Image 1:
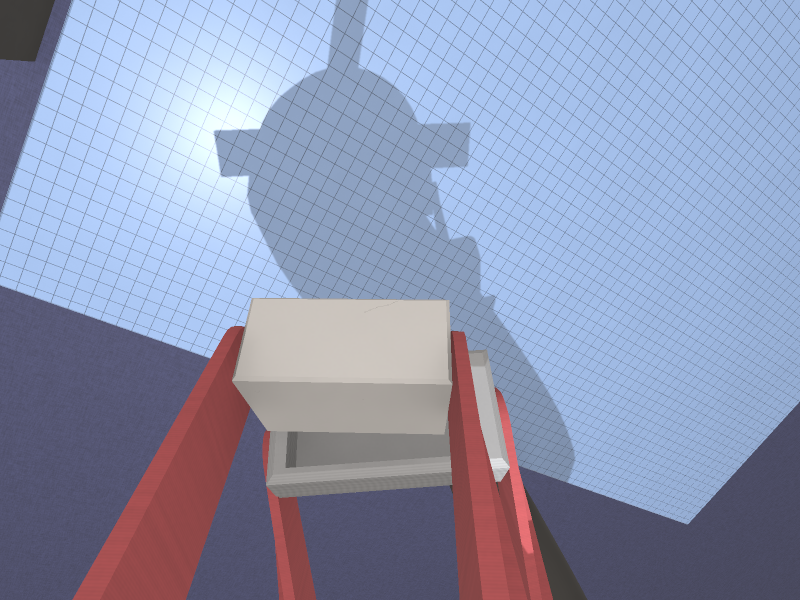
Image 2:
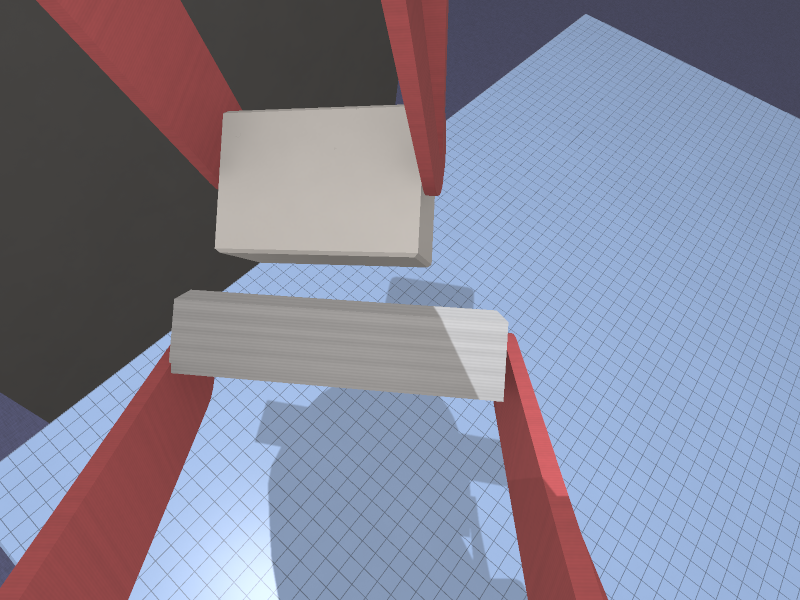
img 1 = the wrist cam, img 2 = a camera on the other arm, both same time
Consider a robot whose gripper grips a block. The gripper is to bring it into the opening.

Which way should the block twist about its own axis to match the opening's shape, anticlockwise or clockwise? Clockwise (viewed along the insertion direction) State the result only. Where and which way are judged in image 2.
anticlockwise
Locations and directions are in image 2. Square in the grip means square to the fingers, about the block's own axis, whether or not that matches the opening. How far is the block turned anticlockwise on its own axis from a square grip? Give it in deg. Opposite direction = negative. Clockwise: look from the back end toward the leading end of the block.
0
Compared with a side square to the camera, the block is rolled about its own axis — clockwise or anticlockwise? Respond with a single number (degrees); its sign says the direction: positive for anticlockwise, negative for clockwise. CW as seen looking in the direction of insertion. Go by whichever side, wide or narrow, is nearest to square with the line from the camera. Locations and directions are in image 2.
-20
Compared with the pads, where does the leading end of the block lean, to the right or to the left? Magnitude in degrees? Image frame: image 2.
right, 1°
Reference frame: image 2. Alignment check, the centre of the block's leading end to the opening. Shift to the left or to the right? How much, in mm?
right, 5.4 mm
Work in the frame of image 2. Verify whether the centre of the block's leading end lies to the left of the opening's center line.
yes
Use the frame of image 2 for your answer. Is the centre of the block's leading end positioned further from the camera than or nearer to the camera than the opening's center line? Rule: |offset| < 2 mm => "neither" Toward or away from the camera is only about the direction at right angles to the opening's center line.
further
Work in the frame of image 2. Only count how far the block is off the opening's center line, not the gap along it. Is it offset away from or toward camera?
Away
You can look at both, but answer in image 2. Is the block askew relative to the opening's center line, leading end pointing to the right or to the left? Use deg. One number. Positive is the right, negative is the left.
1
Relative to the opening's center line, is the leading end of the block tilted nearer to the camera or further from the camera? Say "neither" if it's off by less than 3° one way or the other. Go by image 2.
neither
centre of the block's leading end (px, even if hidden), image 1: (358, 395)
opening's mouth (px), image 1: (381, 411)
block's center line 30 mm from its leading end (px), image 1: (346, 342)
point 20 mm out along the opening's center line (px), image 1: (378, 382)
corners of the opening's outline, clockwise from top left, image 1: (291, 373), (465, 361), (480, 454), (285, 468)
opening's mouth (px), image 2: (348, 301)
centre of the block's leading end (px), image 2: (328, 260)
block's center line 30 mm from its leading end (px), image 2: (335, 137)
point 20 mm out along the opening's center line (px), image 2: (354, 217)
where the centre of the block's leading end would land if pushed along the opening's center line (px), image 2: (325, 300)
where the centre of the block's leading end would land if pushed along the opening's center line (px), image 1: (361, 408)
